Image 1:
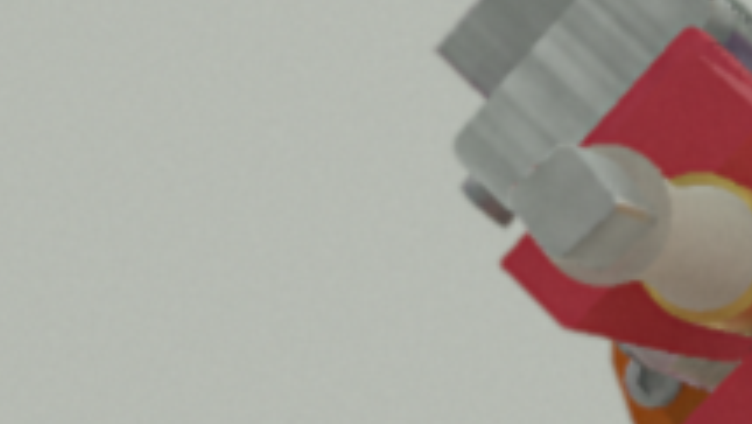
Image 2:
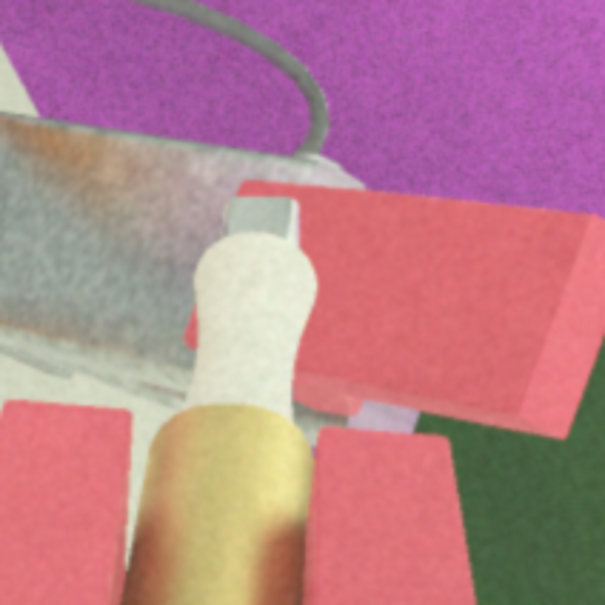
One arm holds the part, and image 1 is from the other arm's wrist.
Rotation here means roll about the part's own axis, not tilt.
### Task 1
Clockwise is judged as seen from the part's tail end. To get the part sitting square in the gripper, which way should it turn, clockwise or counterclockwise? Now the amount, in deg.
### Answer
6.4° clockwise
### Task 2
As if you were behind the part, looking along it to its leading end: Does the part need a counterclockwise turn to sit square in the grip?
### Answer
no
